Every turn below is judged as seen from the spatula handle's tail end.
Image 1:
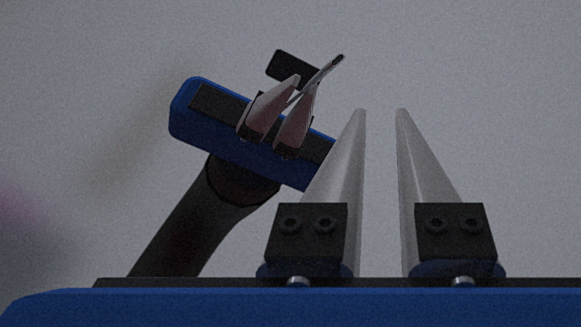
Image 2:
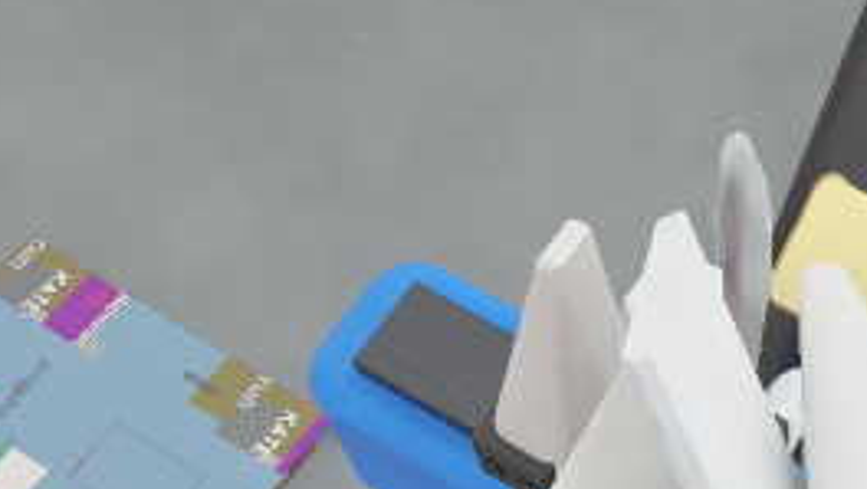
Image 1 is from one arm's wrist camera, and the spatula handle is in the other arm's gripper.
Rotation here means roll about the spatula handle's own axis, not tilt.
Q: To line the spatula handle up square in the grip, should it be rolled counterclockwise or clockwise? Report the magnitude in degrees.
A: 23° clockwise
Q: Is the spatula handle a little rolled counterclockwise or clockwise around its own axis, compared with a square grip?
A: counterclockwise
